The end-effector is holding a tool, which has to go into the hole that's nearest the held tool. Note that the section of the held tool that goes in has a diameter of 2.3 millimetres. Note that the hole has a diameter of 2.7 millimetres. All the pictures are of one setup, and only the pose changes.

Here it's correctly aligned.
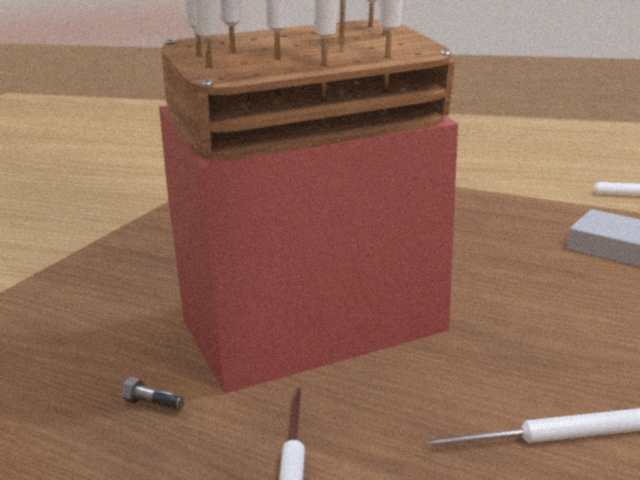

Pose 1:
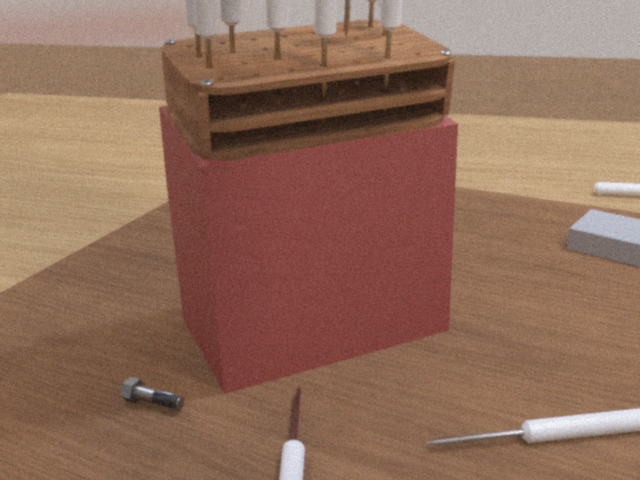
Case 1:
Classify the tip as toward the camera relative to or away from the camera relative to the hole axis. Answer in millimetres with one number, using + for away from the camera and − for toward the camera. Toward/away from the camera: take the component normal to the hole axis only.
-2.8

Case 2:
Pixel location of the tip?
(346, 36)

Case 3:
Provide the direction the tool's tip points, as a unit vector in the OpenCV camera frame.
[-0.03, 0.83, 0.56]

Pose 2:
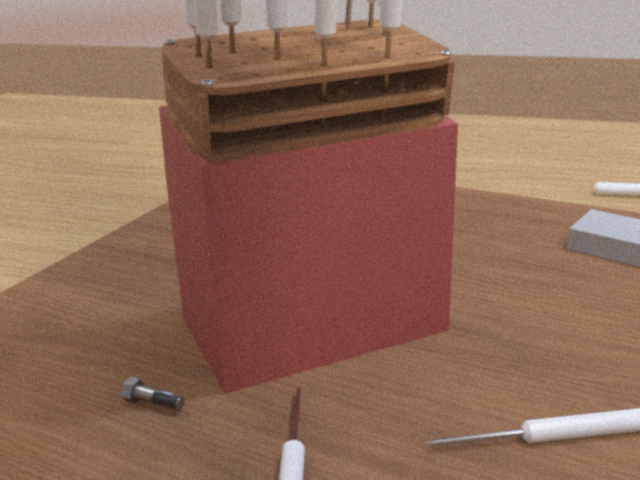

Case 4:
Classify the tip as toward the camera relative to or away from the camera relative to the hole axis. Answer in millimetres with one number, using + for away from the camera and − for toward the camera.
-1.2

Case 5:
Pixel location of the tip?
(346, 31)

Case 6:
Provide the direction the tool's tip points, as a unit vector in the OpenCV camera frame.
[-0.07, 0.89, 0.46]

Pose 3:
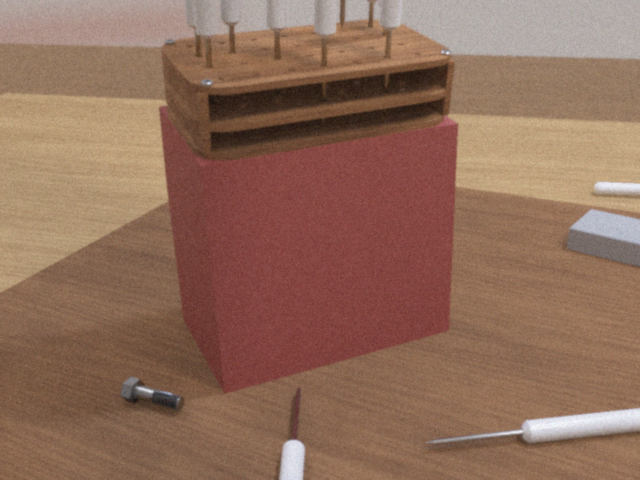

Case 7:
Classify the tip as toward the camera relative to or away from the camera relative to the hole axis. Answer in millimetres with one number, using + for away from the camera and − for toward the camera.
-0.1

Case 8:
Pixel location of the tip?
(342, 28)

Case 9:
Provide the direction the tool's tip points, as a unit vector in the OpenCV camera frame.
[-0.02, 0.85, 0.52]

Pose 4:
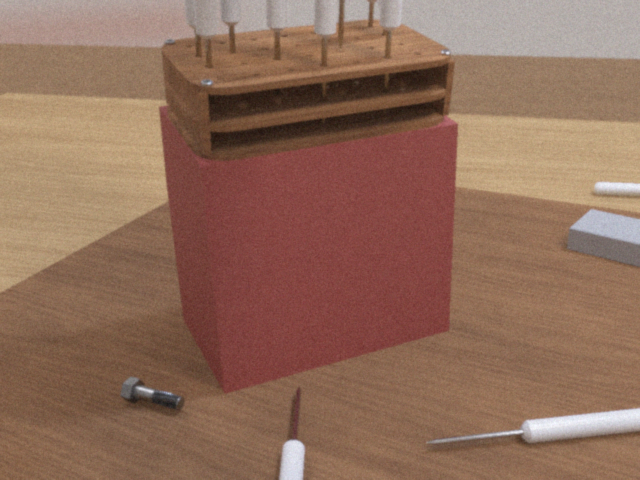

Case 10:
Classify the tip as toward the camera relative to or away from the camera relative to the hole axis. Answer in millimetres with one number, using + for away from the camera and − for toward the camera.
+1.1

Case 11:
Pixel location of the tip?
(340, 48)

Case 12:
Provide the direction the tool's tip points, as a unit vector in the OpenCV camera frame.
[-0.02, 0.85, 0.52]

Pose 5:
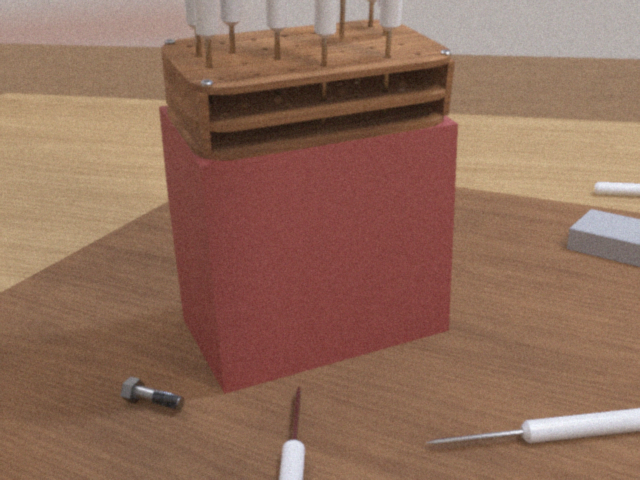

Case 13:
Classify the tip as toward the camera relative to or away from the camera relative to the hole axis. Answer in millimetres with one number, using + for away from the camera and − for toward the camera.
-0.1

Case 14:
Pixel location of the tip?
(341, 42)

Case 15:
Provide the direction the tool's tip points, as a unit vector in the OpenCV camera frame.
[-0.02, 0.85, 0.52]

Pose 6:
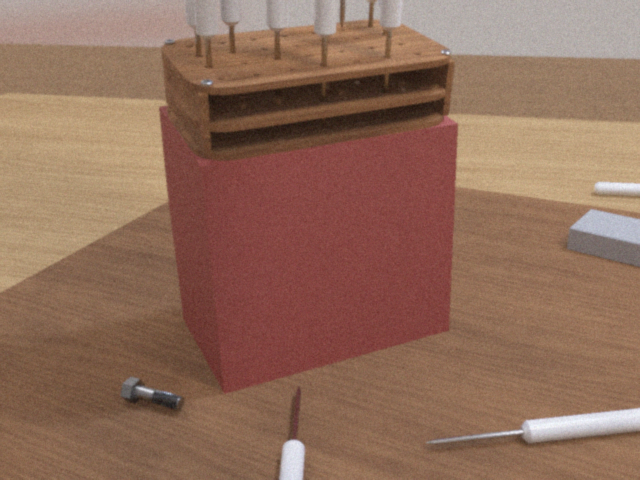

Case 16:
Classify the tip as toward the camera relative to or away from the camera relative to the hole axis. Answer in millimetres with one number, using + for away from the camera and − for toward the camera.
-0.1

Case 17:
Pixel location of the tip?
(341, 27)

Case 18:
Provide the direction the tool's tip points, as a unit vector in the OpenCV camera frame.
[-0.02, 0.85, 0.52]

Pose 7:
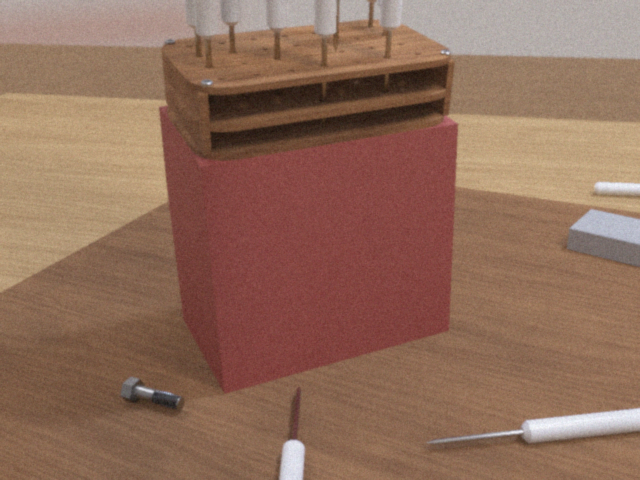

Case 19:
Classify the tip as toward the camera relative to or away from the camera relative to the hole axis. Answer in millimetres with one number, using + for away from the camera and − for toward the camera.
-2.2

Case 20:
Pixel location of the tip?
(335, 52)

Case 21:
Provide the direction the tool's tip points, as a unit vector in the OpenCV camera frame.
[-0.02, 0.85, 0.52]
